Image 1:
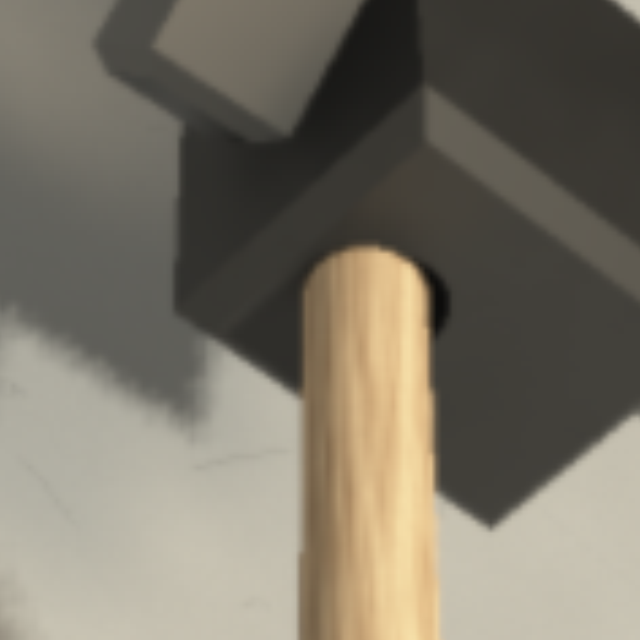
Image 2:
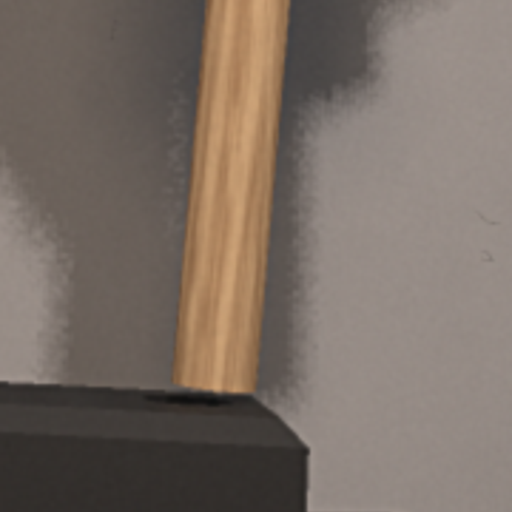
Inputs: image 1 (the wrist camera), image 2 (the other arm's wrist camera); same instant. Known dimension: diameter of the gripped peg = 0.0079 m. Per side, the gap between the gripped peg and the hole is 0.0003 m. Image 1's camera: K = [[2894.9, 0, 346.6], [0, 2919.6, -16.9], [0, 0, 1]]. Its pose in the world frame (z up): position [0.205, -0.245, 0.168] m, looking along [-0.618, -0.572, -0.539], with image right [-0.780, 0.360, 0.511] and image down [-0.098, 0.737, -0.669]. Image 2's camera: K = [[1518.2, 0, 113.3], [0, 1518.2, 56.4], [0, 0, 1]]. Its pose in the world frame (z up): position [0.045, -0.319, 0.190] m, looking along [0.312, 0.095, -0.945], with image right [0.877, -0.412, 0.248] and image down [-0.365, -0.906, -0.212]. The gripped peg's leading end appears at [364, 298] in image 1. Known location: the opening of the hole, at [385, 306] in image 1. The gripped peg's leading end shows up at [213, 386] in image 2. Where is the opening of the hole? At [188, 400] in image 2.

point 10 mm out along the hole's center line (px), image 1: [391, 407]
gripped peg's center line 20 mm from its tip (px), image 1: [367, 504]
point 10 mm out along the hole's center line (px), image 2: [193, 291]
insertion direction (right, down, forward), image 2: [-0.06, 0.99, -0.12]
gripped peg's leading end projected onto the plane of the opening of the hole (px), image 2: [212, 402]
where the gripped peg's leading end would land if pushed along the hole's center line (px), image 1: [364, 284]
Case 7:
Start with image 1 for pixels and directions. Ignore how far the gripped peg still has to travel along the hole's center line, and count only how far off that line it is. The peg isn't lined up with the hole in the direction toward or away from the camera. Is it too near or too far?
Too near
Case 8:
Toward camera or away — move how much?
2 mm away from the camera.
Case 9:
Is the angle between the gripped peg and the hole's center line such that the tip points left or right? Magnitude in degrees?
1° right
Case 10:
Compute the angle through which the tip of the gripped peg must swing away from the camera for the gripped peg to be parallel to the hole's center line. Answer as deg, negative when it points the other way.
-2
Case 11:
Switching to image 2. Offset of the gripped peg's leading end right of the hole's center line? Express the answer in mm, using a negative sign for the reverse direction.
+2
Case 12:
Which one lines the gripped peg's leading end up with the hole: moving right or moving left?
left
